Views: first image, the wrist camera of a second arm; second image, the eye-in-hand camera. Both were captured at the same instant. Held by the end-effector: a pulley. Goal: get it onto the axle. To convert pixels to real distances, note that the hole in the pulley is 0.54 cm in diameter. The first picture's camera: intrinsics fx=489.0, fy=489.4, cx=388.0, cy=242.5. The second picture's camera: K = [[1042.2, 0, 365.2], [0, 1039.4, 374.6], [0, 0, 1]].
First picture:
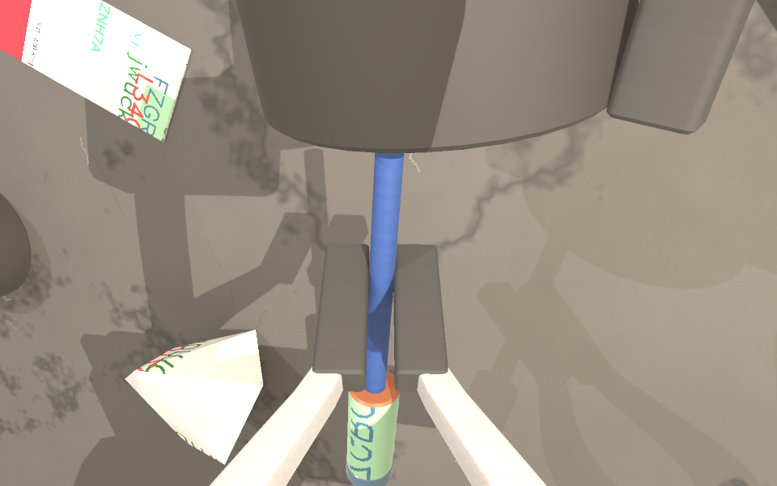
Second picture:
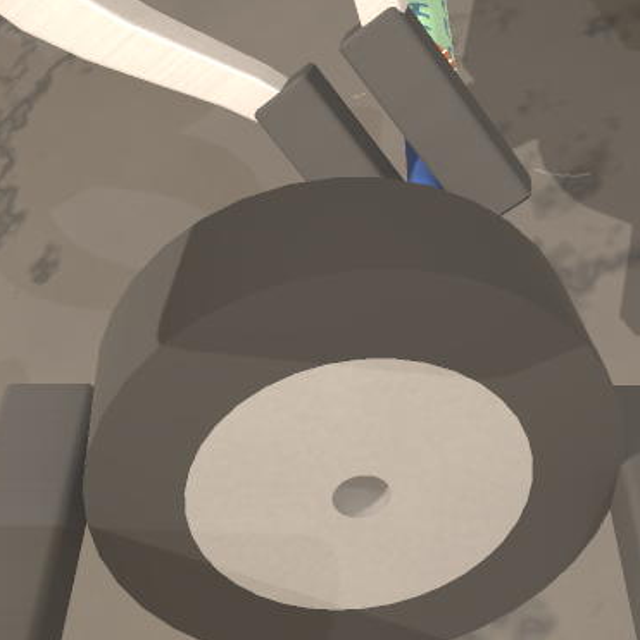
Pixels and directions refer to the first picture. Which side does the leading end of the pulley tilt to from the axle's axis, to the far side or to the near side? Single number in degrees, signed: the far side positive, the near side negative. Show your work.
If it were straight, the pulley would be seen about 77° from end-on
It's seen about 75° from end-on
Its tail end leans 77 - 75 = 2° to the near side, so its leading end points to the far side
Answer: 2
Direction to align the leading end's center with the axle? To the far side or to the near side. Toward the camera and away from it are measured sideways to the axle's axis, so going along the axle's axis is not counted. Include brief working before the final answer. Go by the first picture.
The first picture: leading end at x=436, y=89, axle at x=389, y=153
The second picture: leading end at x=342, y=388, axle at x=440, y=330
Let g be the gap along the axis, d the offset away from the first picture's camera, and s the offset to the right in the first picture
s ≈ 6.6 mm
In the first picture it looks 9.4 mm out along the axis: 0.94 g + 0.35 d - 0.01 s = 9.4
In the second picture it looks -10.6 mm across the axis (right is positive): 0.46 d - 0.89 s = -10.6
Solving: g = 13.9 mm, d = -10.3 mm
Answer: far side
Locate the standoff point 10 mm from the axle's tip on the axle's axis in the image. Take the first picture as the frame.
x=393, y=96
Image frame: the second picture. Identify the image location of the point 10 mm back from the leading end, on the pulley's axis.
x=354, y=454
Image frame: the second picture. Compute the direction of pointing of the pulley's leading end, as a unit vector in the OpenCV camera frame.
[-0.13, -0.62, 0.77]
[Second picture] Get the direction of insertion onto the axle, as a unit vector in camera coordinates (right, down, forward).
[-0.01, -0.71, 0.70]
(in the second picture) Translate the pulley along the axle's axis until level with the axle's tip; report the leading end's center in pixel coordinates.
x=342, y=298
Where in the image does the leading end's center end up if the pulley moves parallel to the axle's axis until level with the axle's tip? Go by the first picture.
x=426, y=180
